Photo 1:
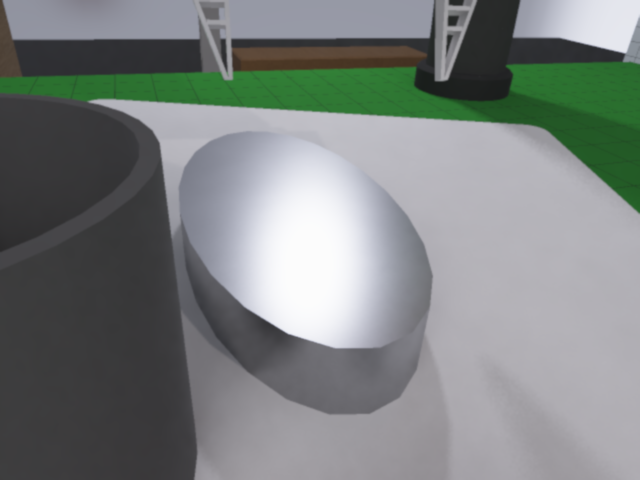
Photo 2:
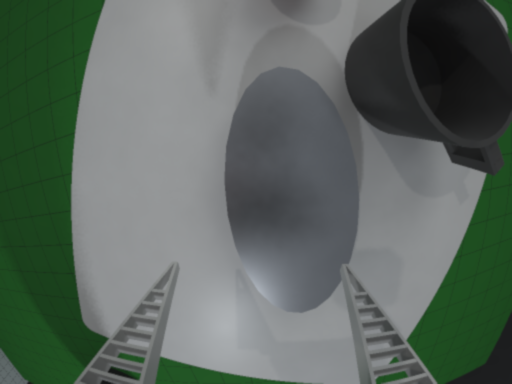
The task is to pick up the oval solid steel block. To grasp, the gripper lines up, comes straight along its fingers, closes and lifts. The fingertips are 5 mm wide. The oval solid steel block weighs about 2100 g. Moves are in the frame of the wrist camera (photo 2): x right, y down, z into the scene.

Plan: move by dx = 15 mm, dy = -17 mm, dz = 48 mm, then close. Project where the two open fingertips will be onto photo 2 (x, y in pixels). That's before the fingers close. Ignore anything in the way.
[219, 221] and [340, 222]

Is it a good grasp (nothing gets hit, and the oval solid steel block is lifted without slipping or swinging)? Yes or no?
No

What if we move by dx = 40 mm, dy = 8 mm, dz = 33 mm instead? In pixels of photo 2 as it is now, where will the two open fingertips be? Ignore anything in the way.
[258, 264] and [381, 260]

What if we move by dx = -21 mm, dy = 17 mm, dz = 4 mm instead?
[147, 289] and [298, 297]
